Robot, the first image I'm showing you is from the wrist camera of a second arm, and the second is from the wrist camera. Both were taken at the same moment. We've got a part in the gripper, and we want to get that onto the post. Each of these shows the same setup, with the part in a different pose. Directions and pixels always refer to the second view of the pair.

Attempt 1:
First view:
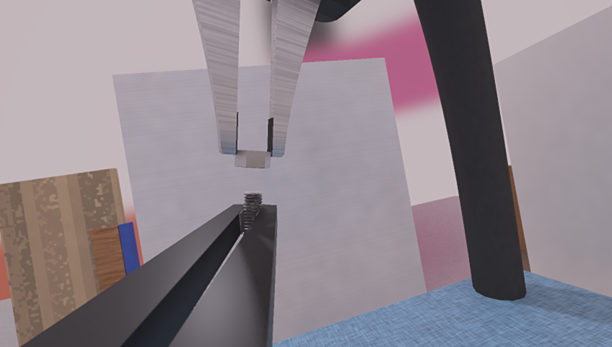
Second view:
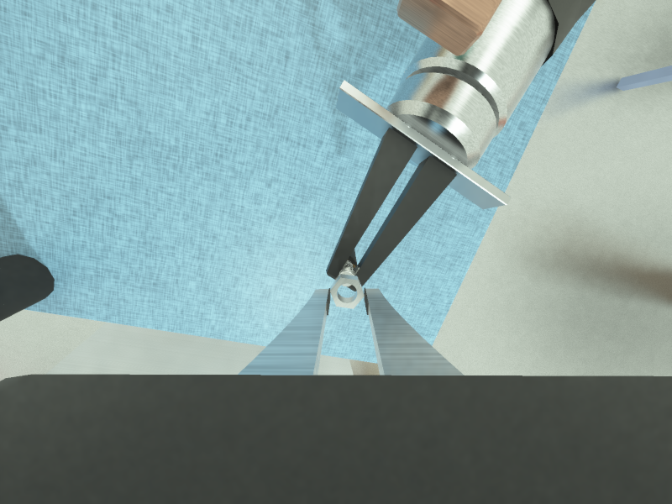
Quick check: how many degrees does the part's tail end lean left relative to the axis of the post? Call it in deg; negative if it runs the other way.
0.2
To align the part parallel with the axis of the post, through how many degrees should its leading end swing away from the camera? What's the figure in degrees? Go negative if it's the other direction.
-2.6
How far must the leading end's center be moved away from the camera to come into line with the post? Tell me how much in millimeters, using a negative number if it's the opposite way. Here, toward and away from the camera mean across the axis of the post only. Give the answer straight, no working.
-1.5
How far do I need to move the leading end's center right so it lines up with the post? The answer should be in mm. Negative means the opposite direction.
-0.2

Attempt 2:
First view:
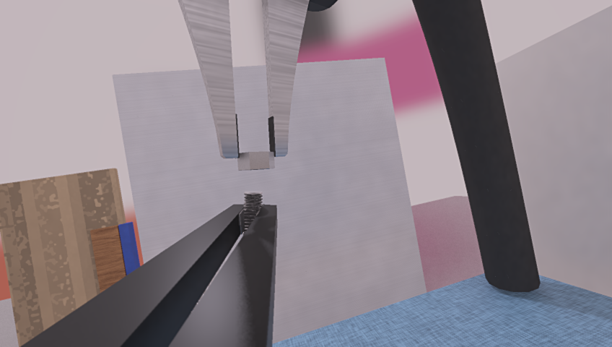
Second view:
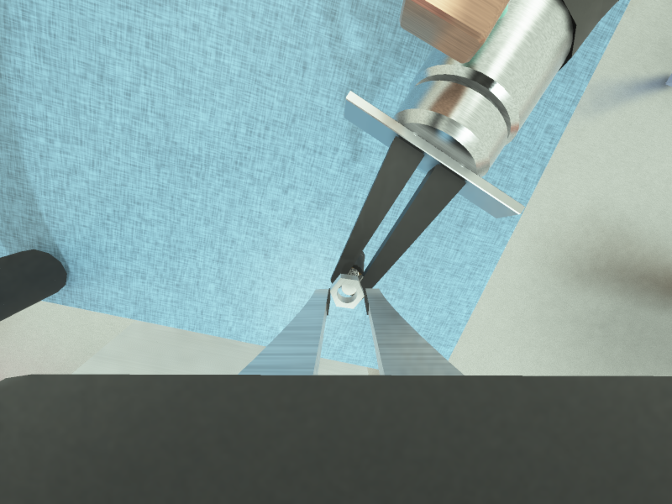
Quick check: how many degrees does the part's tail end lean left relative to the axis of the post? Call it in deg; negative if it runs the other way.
-5.0
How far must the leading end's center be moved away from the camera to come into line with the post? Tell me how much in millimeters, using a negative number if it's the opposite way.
3.4
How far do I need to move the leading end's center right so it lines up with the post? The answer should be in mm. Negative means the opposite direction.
1.2

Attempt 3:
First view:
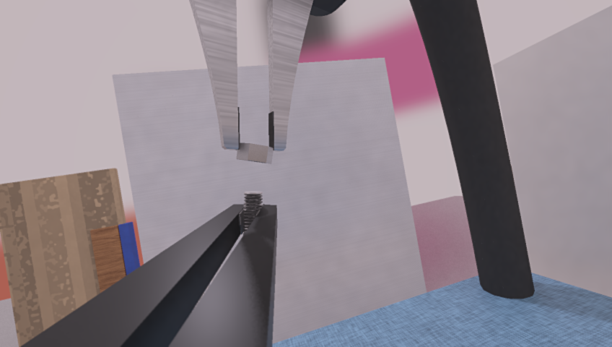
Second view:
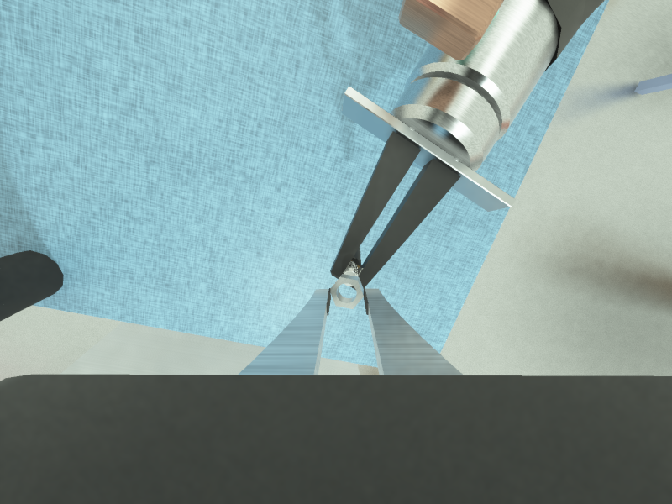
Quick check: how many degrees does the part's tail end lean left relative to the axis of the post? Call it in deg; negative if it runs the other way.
5.4
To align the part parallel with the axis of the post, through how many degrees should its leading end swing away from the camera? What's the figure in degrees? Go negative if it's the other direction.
-2.5
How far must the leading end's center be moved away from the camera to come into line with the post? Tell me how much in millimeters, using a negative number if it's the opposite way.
-1.4
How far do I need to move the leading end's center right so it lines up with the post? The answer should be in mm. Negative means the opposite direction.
0.3
